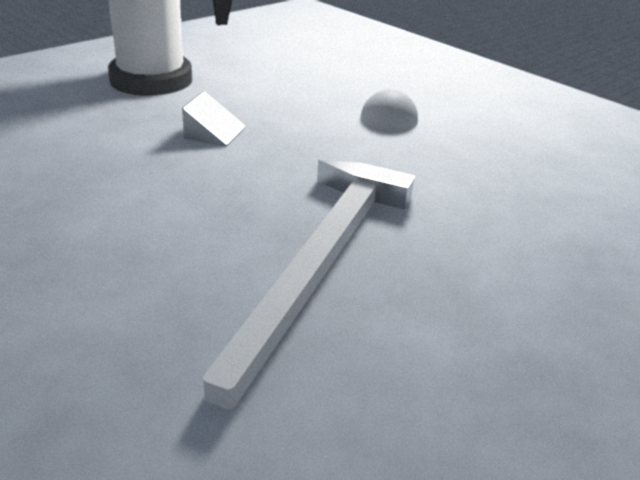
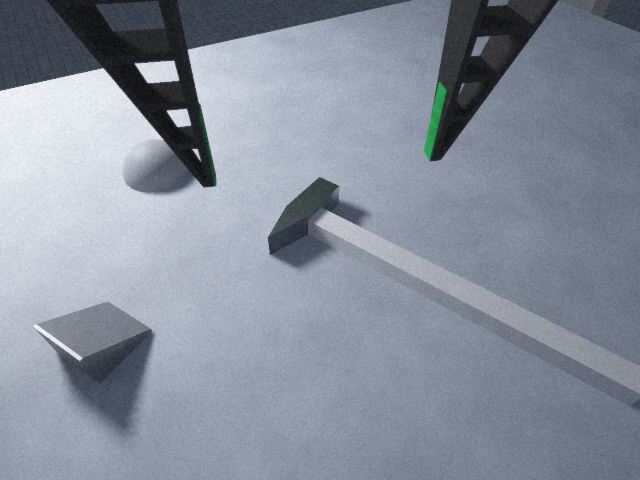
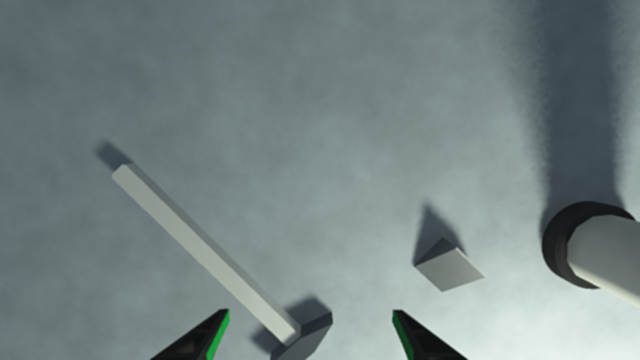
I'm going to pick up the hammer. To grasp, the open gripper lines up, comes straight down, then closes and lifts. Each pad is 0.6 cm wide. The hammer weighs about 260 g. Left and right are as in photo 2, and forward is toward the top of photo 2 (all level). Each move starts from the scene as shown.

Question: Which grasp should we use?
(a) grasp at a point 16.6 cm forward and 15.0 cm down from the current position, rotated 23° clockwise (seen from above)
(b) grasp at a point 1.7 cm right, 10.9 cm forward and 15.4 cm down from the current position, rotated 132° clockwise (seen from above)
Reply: (b)

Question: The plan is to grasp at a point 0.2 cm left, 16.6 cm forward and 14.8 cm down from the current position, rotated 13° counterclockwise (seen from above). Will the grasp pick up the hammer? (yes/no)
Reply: no

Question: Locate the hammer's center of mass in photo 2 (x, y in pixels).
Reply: [327, 223]

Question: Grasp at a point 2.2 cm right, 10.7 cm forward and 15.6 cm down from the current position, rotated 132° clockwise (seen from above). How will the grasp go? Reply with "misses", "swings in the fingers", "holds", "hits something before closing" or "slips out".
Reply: holds

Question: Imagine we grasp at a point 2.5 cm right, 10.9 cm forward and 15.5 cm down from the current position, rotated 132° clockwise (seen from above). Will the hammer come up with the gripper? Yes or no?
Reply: Yes

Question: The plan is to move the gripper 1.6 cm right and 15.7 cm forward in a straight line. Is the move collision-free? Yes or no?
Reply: Yes
